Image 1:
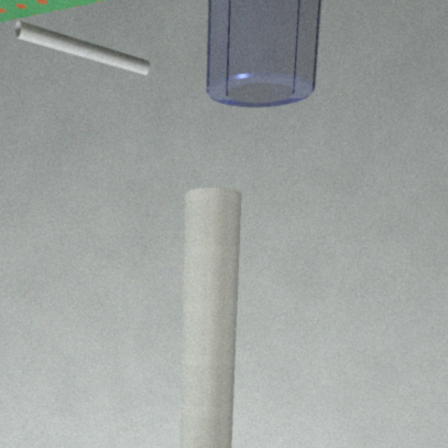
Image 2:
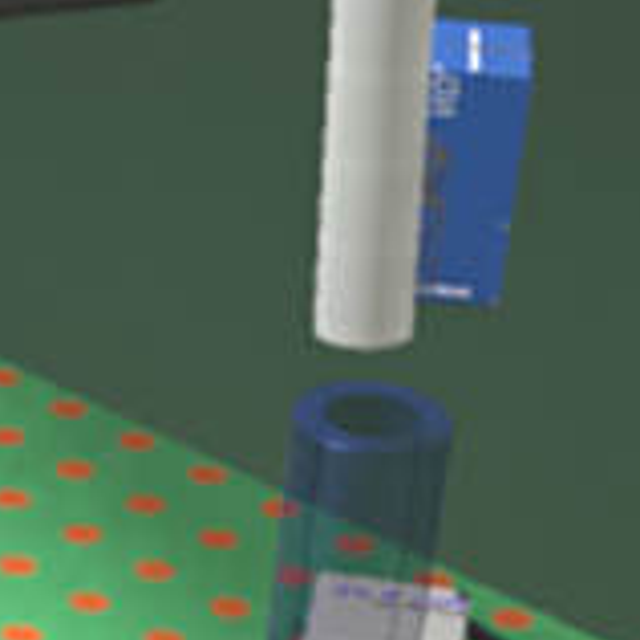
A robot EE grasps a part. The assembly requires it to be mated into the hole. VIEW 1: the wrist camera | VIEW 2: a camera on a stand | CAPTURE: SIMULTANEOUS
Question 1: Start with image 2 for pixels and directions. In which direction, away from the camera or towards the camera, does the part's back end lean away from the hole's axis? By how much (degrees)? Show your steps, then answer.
Leading end at (362, 330)
30 mm back along its center line: (380, 59)
If it were straight, that would be at (396, 68)
The difference has a component of 8.9 px away from the camera
At about 3.68 px/mm, that's 8.9 / 3.68 = 2.4 mm
Its back end leans asin(2.4 / 30) = 5° that way, so its leading end points towards the camera
Answer: Away, 5°
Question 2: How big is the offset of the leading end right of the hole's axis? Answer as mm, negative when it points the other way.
-2.2
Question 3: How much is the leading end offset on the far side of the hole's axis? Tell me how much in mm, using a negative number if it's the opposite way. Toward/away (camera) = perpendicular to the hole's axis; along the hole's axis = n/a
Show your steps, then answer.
Image 2: leading end at (362, 330), hole at (372, 415)
Image 1: leading end at (213, 194), hole at (259, 93)
Let g be the gap along the axis, d the offset away from image 2's camera, and s the offset to the right in image 2
s ≈ -2.2 mm
In image 2 it looks 8.9 mm out along the axis: 0.89 g + 0.45 d = 8.9
In image 1 it looks 15.6 mm out along the axis: 0.97 g - 0.2 d + 0.16 s = 15.6
Solving: g = 14.6 mm, d = -9.1 mm
Answer: -9.1
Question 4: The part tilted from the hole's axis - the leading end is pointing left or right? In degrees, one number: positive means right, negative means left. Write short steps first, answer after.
Leading end at (362, 330)
30 mm back along its center line: (380, 59)
If it were straight, that would be at (396, 68)
The difference has a component of 17.0 px left
At about 9.8 px/mm, that's 17.0 / 9.8 = 1.7 mm
Its back end leans asin(1.7 / 30) = 3° that way, so its leading end points right
Answer: 3
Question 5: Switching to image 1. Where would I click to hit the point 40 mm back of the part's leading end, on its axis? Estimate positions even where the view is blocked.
(206, 411)
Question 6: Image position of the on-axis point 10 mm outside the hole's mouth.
(256, 160)
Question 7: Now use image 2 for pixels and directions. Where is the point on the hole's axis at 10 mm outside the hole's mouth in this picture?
(383, 334)
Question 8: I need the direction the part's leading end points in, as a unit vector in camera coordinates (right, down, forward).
[0.03, 0.90, 0.44]
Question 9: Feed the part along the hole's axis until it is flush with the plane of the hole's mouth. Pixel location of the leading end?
(347, 451)
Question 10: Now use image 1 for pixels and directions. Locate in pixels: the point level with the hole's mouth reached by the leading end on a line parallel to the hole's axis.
(216, 104)
